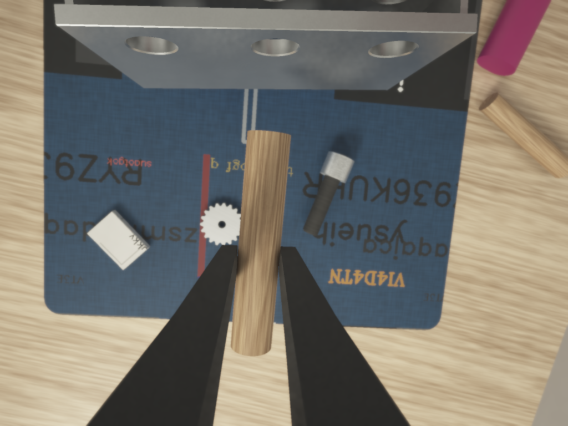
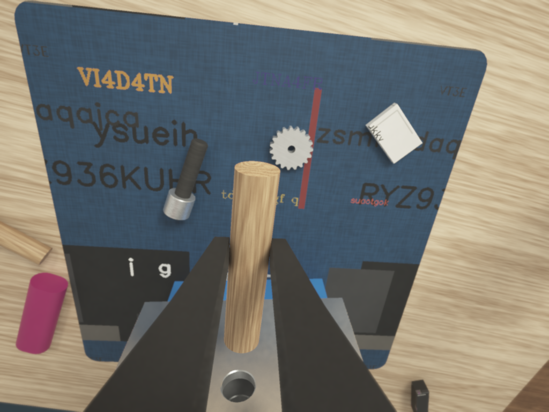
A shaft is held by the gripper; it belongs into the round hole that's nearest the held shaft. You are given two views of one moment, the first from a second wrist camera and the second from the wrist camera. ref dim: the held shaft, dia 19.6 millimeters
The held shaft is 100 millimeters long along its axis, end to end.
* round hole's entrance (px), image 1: [275, 48]
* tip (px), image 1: [269, 133]
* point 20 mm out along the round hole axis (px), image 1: [275, 96]
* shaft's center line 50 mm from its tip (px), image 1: [259, 243]
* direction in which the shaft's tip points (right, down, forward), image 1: [0.09, -0.99, -0.11]
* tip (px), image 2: [241, 338]
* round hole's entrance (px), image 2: [238, 385]
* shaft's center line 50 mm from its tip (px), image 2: [248, 264]
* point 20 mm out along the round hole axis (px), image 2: [237, 362]
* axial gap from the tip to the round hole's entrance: 35.8 mm
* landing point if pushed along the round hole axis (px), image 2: [243, 381]
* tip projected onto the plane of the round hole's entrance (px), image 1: [268, 49]

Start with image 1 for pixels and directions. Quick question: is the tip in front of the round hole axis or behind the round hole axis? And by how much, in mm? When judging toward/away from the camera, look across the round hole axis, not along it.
behind, 2.1 mm

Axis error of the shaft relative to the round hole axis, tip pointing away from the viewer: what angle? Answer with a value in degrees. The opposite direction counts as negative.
0

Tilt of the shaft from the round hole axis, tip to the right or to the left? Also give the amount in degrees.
right, 6 deg

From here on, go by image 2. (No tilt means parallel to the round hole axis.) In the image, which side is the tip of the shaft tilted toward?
Left
